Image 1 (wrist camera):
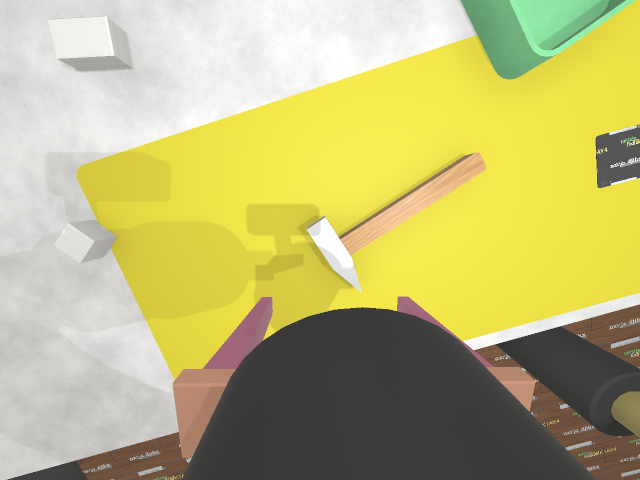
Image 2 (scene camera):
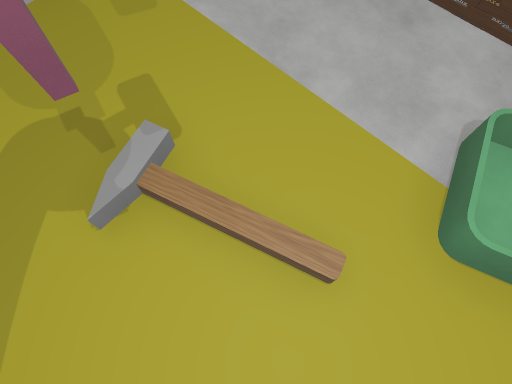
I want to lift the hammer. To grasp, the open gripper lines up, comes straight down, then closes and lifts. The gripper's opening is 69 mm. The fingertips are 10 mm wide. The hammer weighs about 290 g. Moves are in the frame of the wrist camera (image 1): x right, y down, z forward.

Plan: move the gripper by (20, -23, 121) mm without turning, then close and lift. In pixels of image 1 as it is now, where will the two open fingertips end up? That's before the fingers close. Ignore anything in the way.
(313, 252) and (378, 251)

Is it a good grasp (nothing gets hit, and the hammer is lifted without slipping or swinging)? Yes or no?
Yes
